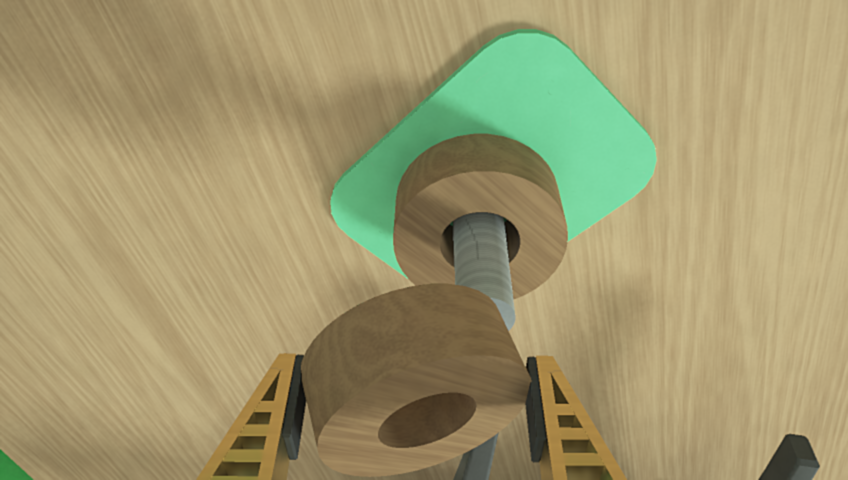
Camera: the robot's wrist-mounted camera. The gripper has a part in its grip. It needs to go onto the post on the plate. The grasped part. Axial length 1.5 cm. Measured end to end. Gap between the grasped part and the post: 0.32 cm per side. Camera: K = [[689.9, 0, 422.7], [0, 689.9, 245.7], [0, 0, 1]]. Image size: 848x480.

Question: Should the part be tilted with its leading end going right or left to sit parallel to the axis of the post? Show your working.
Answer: Leading end at [403, 350]
10 mm back along its center line: [419, 396]
If it were straight, that would be at [401, 393]
The difference has a component of 17.1 px right
At about 5.61 px/mm, that's 17.1 / 5.61 = 3.0 mm
Its back end leans asin(3.0 / 10) = 17° that way, so its leading end points left
So: right

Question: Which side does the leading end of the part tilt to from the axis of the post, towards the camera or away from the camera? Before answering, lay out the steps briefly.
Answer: If it were straight, the part would be seen about 49° from end-on
It's seen about 59° from end-on
Its back end leans 59 - 49 = 10° away from the camera, so its leading end points towards the camera
So: towards
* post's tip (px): [485, 319]
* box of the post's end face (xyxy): [456, 298, 515, 338]
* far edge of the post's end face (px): [485, 339]
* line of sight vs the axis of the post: 46 degrees
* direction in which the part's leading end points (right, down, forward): [-0.30, -0.72, 0.62]
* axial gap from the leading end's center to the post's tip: 8.5 mm
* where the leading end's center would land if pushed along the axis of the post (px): [405, 317]
